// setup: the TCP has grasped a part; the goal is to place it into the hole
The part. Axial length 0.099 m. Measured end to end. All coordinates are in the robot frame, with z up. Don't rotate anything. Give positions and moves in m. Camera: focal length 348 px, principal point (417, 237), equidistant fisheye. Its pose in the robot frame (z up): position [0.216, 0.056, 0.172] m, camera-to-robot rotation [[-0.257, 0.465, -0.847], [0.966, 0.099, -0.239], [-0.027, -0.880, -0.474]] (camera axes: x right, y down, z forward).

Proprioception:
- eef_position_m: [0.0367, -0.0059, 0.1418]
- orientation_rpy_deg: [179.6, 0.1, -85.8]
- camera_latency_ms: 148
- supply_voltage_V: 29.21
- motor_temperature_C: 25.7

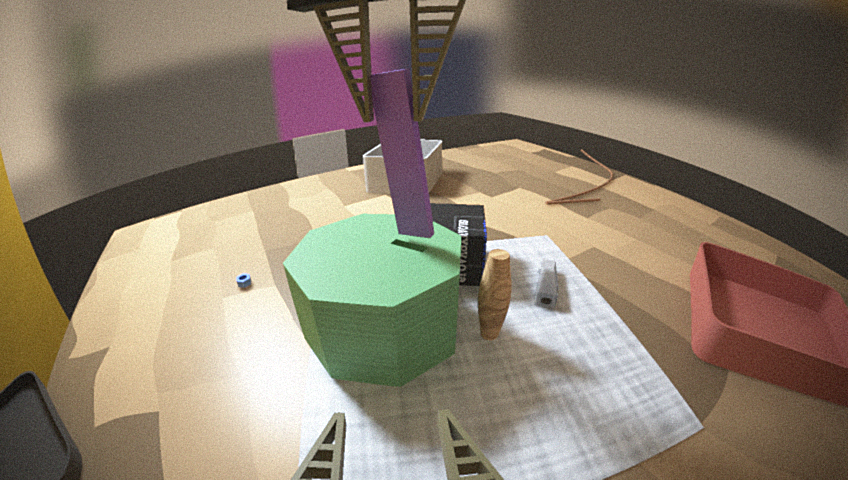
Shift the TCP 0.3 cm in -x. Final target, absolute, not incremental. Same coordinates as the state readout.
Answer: [0.0337, -0.0059, 0.1418]
